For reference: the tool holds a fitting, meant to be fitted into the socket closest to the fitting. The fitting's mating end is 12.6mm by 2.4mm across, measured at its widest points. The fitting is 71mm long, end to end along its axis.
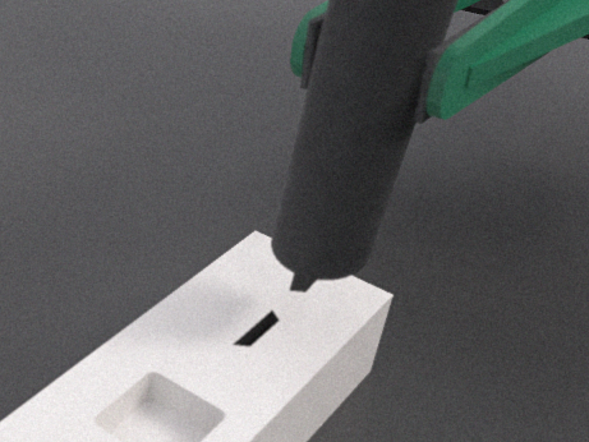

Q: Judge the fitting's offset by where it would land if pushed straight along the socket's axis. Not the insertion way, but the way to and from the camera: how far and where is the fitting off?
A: 4.8 mm too far from the camera
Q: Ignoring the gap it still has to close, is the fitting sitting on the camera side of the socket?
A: No
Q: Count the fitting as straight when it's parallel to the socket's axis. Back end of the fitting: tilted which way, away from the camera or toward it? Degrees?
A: Toward the camera, 3°
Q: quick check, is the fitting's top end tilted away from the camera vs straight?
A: no
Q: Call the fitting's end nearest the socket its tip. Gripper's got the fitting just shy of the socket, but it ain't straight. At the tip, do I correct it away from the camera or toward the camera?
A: Toward
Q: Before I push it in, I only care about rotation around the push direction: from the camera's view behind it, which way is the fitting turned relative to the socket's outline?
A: Counterclockwise
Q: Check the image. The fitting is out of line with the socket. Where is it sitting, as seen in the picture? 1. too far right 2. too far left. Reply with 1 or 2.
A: 1
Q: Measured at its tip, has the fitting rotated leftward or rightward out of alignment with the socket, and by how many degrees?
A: Leftward, 3°
